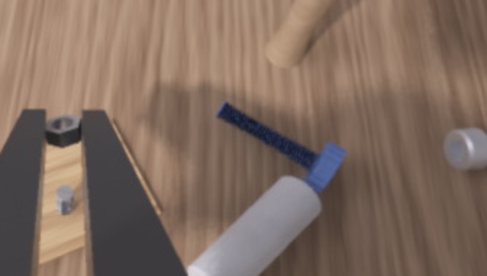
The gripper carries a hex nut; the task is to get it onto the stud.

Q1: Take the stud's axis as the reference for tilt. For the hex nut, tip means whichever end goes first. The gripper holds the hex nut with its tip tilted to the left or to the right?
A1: The tip is tilted to the right.

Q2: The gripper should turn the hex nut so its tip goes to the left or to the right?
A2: So the tip goes to the left.

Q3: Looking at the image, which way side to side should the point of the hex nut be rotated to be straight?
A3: Left

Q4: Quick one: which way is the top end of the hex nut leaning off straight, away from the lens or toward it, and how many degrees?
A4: Away from the lens, 33°

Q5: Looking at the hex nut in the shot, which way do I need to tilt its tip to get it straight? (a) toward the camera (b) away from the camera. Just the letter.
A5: b
